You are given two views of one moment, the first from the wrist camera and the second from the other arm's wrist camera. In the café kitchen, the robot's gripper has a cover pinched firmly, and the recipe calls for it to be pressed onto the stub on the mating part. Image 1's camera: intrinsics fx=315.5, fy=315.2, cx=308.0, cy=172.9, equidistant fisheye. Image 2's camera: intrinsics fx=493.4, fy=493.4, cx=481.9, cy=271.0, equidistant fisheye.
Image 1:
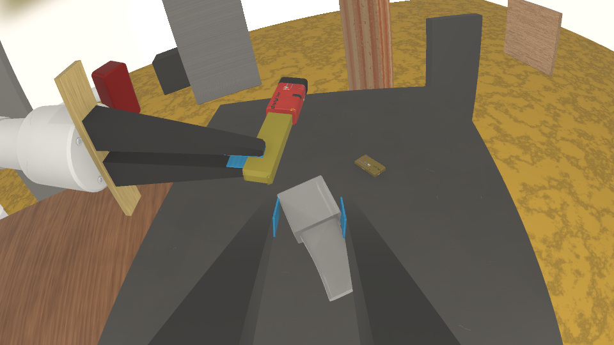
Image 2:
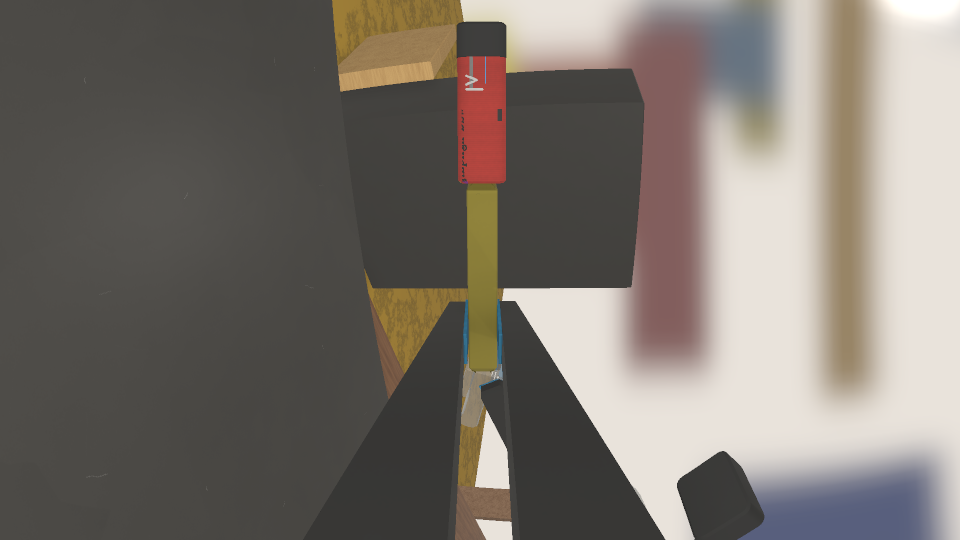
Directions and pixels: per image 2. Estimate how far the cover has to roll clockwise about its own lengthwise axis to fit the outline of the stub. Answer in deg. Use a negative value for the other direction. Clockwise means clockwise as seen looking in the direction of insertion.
10
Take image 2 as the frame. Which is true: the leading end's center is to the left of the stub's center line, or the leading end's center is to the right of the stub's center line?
Right
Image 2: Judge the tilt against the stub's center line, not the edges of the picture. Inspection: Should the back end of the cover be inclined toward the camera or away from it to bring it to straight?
The back end should be inclined 33° toward the camera.
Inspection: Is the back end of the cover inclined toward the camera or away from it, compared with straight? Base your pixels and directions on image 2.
The back end is inclined 33° away from the camera.
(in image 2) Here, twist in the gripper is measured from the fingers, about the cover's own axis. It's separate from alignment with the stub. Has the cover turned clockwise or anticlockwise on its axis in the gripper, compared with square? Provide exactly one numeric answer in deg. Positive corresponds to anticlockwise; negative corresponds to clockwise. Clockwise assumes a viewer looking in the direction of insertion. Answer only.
9
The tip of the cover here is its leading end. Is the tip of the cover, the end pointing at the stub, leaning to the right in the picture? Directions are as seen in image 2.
Yes
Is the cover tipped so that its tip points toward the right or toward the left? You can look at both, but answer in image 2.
Its tip points toward the right.
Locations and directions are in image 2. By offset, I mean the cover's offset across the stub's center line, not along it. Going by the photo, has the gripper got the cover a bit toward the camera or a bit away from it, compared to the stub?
A bit away from the camera, 24.8 mm.
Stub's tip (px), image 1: [256, 179]
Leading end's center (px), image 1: [301, 191]
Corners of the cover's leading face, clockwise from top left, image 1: [276, 194], [321, 174], [324, 189], [282, 207]
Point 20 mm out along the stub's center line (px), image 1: [244, 209]
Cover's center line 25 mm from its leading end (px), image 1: [323, 236]
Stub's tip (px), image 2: [482, 362]
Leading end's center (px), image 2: [492, 348]
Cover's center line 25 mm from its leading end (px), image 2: [481, 380]
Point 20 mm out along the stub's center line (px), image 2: [483, 416]
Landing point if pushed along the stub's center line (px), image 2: [492, 330]
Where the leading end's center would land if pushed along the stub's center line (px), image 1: [304, 180]
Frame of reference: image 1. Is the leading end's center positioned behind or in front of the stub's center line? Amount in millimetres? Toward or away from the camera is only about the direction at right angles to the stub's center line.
9.8 mm in front
